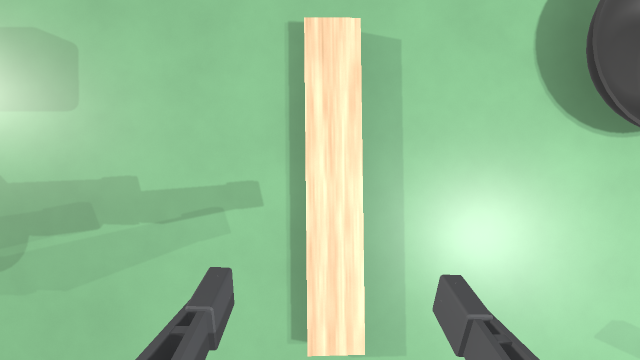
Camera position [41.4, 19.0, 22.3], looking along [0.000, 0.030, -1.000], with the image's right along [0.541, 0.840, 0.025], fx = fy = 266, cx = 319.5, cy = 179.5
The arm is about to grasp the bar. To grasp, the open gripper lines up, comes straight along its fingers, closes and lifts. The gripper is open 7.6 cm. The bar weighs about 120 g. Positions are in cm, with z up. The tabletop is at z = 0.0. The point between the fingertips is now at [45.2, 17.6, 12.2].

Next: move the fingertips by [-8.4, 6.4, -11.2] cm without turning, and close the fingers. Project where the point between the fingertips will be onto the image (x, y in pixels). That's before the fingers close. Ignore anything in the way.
[334, 102]

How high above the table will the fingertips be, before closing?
1.0 cm

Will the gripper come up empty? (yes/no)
no

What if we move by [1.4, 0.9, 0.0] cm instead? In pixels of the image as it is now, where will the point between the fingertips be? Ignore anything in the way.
[376, 307]

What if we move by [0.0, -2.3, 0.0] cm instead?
[283, 323]
